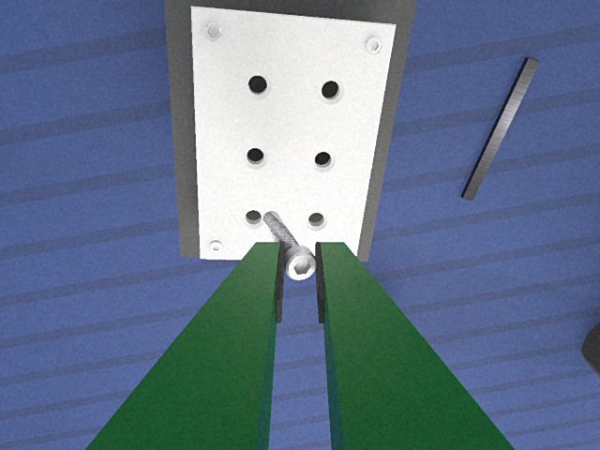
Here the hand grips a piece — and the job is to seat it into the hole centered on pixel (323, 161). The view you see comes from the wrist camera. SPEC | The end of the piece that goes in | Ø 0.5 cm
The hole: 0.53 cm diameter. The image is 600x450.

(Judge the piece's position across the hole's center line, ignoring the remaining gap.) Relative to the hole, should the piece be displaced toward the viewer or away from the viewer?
Toward the viewer

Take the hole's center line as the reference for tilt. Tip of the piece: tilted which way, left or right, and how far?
15° to the left

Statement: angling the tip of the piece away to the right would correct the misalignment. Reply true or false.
true

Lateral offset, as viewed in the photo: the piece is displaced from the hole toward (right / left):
Left

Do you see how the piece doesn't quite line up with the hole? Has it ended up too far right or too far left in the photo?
It's ended up too far left.

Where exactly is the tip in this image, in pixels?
(270, 218)

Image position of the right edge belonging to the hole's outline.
(331, 159)

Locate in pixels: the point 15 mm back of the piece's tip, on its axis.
(286, 242)

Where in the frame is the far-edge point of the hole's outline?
(324, 169)

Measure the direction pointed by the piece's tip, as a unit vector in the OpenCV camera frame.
[-0.33, -0.43, 0.84]

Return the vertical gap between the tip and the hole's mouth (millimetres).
14

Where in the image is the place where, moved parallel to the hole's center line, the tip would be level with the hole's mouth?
(269, 197)
